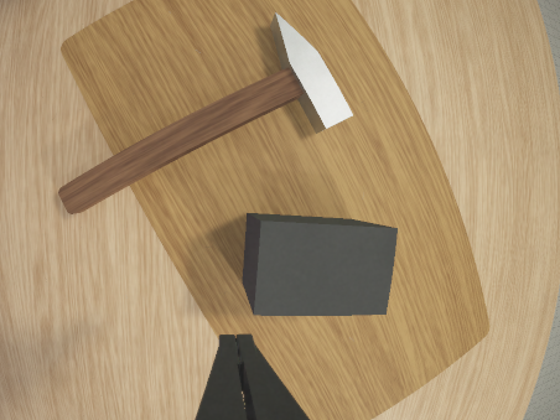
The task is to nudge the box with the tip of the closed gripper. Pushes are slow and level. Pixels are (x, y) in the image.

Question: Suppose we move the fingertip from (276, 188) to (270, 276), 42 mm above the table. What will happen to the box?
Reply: It slides, and turns counterclockwise by about 40° (seen from above).
